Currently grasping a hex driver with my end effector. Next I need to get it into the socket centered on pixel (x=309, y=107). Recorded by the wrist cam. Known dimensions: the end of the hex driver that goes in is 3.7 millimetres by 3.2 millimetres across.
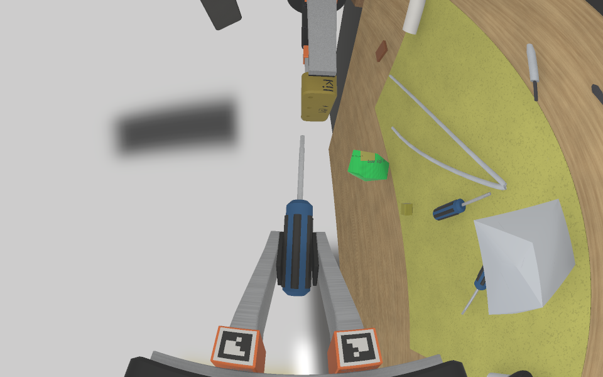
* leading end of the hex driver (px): (302, 136)
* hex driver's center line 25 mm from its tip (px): (301, 167)
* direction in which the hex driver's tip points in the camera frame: [0.04, -0.95, 0.31]
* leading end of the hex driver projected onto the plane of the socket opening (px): (303, 102)

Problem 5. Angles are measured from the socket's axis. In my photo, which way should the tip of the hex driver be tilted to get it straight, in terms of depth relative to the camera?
Toward the camera

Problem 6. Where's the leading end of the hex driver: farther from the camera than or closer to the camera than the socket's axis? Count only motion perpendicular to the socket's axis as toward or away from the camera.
closer

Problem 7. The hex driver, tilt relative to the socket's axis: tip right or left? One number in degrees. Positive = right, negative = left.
1

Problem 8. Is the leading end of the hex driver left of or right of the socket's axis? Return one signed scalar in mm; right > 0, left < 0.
-5
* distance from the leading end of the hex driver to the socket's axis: 12 mm
